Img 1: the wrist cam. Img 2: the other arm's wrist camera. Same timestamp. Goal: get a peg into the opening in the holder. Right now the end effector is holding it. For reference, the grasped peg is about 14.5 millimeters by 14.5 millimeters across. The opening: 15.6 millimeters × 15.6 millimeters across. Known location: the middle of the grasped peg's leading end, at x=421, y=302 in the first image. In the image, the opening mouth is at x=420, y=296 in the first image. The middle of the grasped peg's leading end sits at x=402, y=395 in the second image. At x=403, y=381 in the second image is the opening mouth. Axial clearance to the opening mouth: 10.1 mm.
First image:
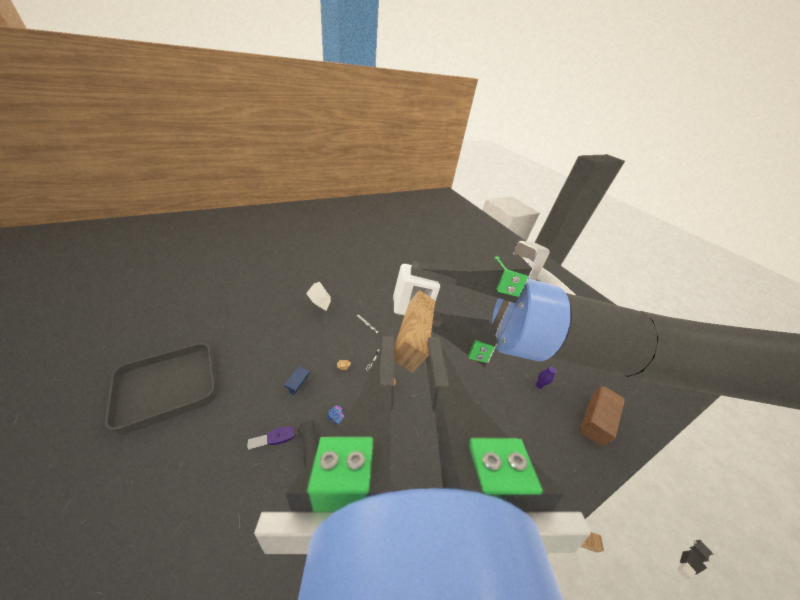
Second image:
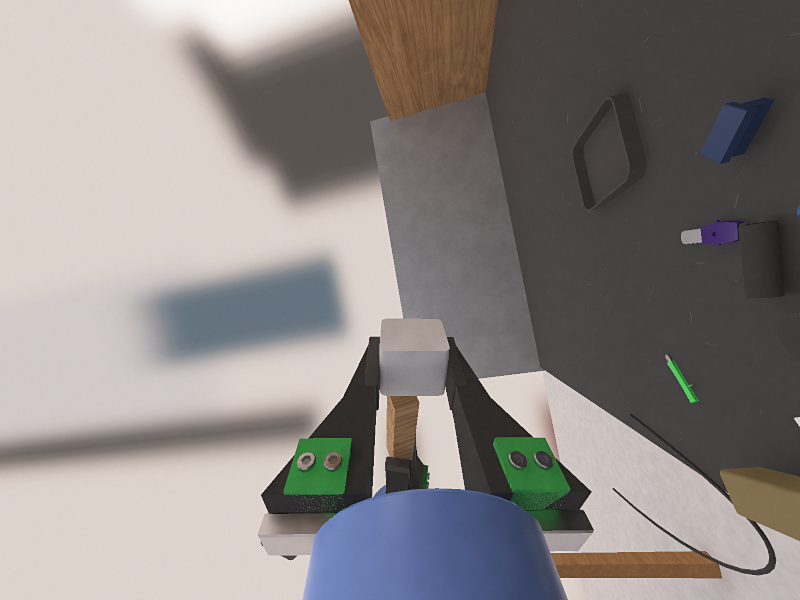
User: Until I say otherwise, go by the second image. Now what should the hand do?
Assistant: Tilt the peg's rear end 11° toward the camera, pivoting on its leading end. Twist it 19° counterclockwise, as seen from its rear end. Then guide it straight in.
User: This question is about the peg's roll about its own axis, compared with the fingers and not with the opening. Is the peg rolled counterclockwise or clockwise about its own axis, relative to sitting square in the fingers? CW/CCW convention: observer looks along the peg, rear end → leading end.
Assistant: clockwise
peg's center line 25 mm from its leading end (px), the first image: x=417, y=318
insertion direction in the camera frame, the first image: [-0.03, -0.47, 0.88]
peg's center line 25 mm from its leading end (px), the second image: x=401, y=419
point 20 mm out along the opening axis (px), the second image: x=402, y=408
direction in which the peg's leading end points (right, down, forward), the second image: [0.03, -0.80, -0.60]
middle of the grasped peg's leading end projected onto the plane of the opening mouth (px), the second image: x=403, y=381
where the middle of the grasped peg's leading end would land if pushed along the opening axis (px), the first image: x=420, y=296
